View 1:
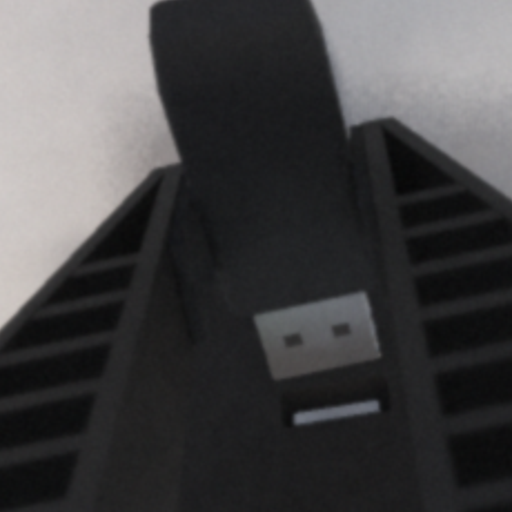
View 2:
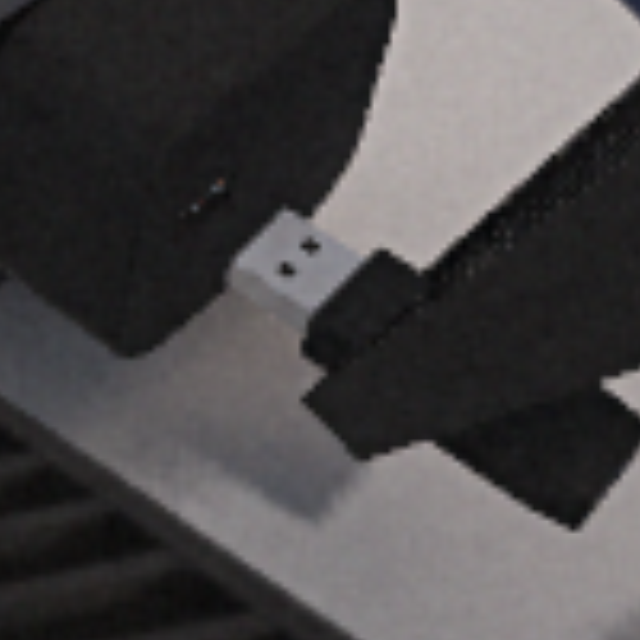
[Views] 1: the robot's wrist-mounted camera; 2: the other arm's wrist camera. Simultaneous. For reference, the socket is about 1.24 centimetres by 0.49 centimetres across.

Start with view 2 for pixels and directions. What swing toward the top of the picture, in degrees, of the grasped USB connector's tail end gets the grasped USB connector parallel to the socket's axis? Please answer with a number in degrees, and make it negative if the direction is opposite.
-1.1
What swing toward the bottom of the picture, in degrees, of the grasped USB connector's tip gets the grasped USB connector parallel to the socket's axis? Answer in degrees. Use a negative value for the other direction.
-1.1
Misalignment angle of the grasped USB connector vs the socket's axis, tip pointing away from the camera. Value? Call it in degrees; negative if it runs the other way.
-3.4
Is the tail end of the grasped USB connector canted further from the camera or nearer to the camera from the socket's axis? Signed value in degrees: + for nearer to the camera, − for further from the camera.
-3.4
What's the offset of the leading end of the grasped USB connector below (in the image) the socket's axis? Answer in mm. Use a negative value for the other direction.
0.1
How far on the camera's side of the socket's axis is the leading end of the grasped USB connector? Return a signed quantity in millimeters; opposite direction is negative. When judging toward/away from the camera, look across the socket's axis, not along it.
-0.2
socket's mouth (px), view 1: (334, 401)
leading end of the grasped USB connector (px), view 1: (325, 354)
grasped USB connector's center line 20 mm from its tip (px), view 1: (288, 224)
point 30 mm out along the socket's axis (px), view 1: (295, 213)
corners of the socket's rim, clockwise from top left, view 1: (279, 391), (386, 374), (391, 410), (282, 428)
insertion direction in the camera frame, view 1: [0.14, 0.83, 0.54]
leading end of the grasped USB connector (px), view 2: (255, 244)
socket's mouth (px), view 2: (204, 208)
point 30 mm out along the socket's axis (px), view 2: (409, 347)
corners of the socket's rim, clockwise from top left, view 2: (176, 220), (238, 170), (231, 197), (170, 246)
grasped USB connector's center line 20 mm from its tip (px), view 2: (396, 336)
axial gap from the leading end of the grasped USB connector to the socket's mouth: 7.8 mm
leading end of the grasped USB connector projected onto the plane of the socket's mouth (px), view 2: (204, 209)
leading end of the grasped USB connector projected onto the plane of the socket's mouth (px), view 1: (334, 399)
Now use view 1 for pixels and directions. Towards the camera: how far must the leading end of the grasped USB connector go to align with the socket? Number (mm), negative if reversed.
0.2
